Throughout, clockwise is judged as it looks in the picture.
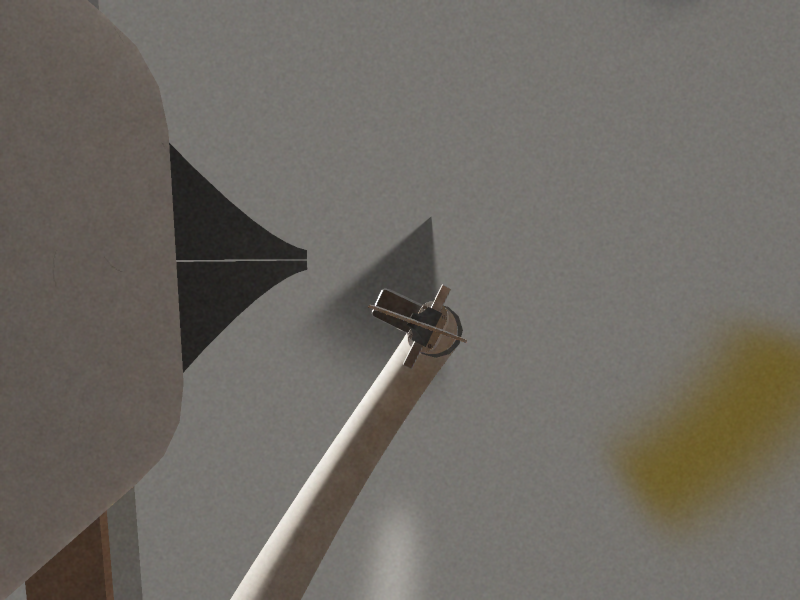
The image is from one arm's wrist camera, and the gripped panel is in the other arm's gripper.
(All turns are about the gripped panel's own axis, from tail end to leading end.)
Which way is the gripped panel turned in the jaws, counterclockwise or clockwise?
Counterclockwise
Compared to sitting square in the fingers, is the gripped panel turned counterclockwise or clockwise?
Counterclockwise
